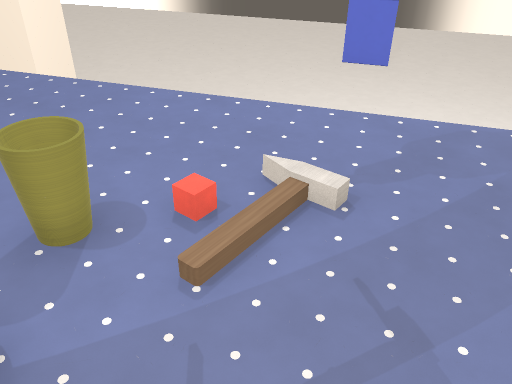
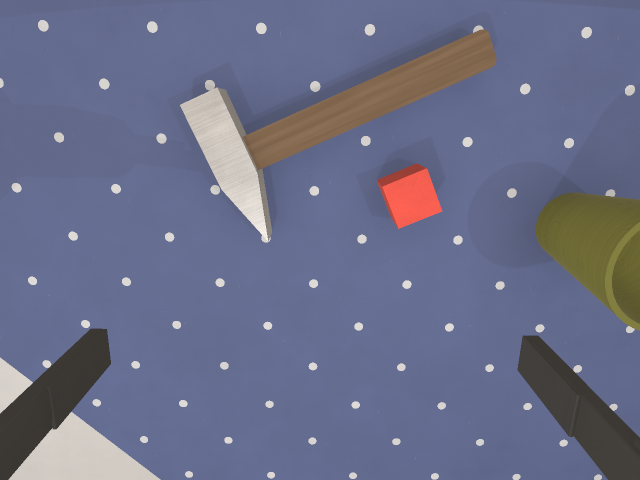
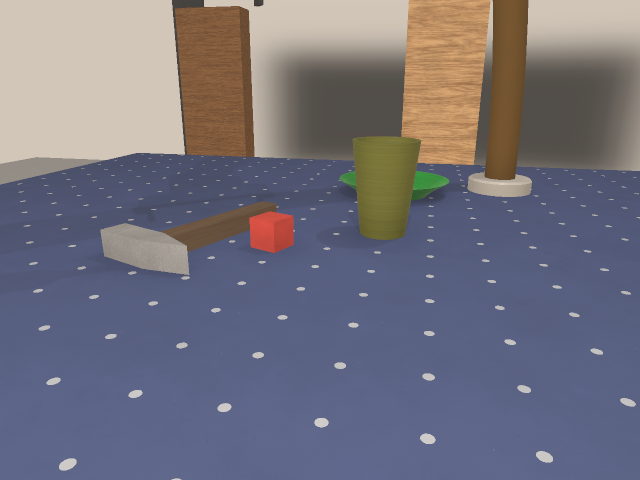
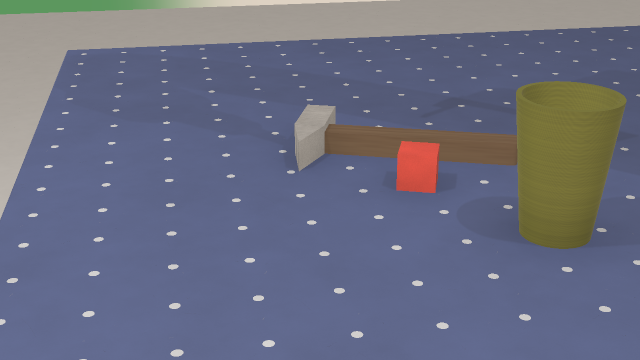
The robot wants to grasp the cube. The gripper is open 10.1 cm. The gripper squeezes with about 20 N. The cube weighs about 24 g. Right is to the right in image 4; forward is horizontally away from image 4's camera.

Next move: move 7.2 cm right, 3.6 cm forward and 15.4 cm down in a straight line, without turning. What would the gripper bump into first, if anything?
Nothing
